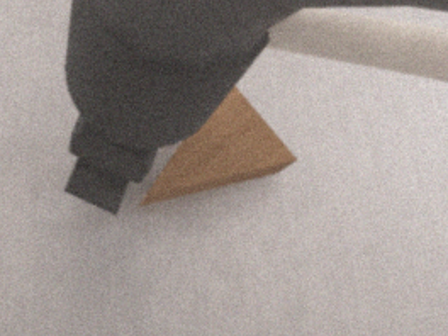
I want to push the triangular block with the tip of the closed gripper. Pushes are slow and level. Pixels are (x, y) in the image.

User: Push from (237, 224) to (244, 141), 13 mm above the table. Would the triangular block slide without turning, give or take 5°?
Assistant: No.
